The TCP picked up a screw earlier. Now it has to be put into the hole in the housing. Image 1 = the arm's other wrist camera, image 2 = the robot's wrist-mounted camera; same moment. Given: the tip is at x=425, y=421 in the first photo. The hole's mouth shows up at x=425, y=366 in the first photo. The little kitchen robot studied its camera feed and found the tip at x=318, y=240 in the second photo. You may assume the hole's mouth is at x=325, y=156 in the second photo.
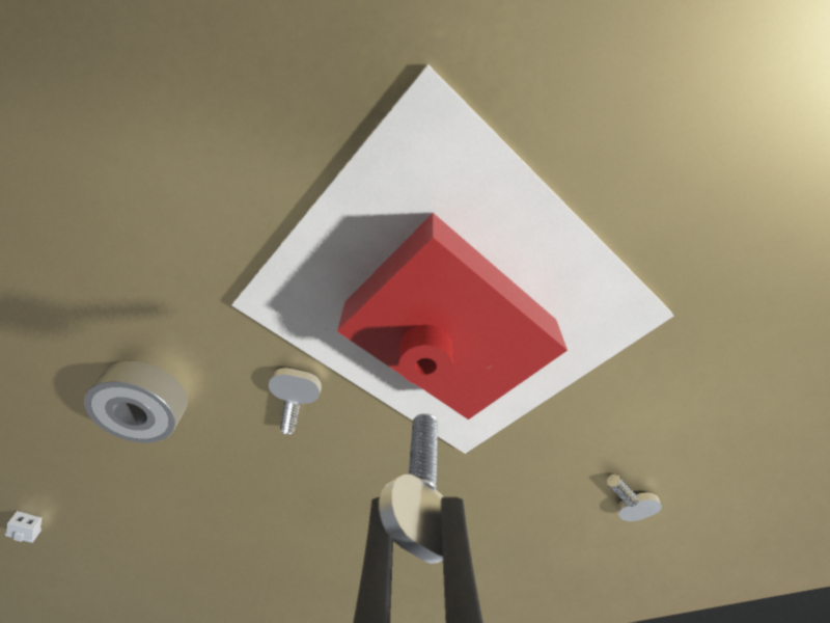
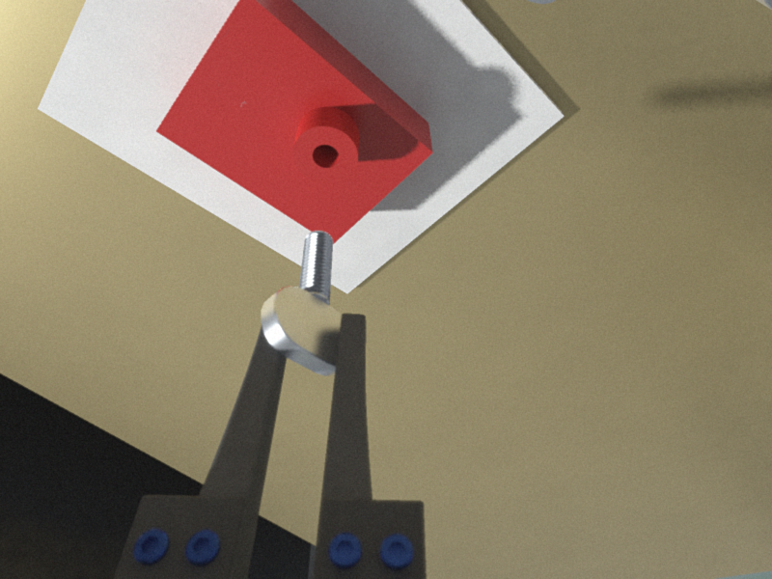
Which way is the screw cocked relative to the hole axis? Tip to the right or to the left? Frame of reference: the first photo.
right
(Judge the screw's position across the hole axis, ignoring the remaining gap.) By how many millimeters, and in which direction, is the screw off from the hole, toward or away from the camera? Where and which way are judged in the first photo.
6.6 mm toward the camera
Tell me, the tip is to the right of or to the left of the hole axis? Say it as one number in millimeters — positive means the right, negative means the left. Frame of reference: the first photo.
-0.1
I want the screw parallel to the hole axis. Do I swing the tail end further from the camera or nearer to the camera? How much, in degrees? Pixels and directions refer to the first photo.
0°
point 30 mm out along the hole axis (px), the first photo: x=425, y=428
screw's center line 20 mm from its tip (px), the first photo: x=422, y=476
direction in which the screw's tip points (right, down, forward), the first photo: [0.05, -0.58, 0.82]
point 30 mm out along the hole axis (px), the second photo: x=317, y=215
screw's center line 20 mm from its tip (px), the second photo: x=314, y=292
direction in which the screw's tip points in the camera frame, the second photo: [-0.04, -0.71, 0.70]
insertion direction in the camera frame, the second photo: [-0.01, -0.71, 0.70]
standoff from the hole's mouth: 33.0 mm
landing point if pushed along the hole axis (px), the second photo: x=327, y=174
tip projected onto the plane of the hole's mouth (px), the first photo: x=425, y=352
